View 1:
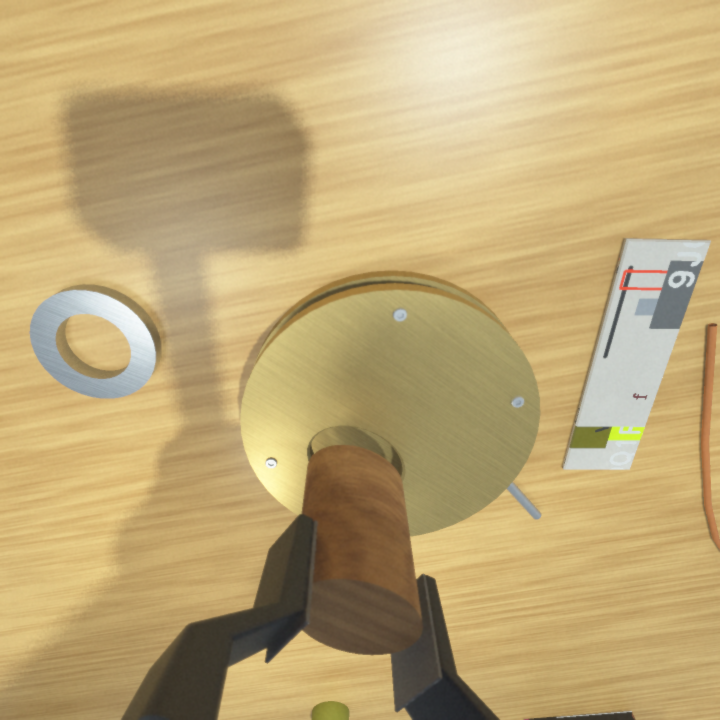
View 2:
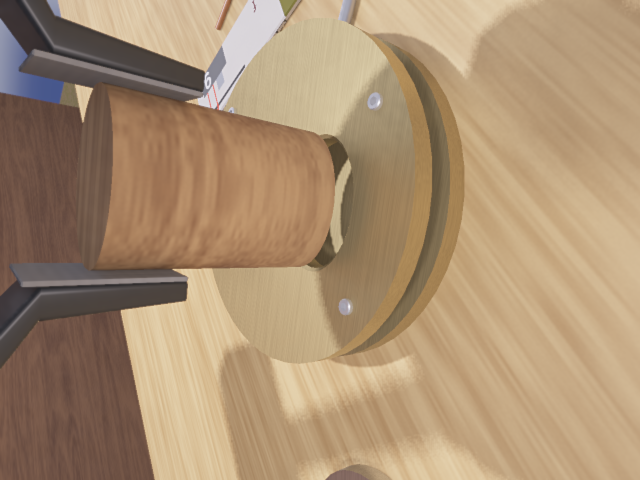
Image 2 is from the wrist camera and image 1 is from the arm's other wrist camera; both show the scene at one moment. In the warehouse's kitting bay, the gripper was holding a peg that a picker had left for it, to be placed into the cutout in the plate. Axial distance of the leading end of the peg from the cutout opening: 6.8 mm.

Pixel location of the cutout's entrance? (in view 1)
[356, 463]

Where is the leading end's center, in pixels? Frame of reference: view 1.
[355, 479]

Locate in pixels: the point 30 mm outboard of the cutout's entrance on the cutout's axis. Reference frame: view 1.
[358, 527]

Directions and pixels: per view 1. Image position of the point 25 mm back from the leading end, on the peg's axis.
[356, 535]

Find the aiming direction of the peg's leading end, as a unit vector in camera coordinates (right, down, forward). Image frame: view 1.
[-0.03, -0.45, 0.89]

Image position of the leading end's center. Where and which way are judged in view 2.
[301, 199]

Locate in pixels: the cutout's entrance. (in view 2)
[316, 203]

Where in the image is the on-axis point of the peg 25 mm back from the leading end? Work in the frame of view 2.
[217, 190]

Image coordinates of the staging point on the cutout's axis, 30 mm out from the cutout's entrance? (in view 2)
[221, 193]

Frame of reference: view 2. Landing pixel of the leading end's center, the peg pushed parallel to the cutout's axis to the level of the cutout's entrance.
[320, 201]

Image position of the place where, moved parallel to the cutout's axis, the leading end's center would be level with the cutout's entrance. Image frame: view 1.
[355, 466]

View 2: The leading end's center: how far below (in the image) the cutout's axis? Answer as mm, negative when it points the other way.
-1

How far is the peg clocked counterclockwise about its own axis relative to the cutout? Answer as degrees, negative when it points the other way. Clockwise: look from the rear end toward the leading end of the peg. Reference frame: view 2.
+2

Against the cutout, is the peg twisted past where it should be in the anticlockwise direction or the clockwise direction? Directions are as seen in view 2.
anticlockwise

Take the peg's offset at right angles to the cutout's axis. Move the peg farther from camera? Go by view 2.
Yes

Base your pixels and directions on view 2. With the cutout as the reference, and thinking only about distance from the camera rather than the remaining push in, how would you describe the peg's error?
Closer to the camera than the target

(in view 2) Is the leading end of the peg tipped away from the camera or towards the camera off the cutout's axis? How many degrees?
0°
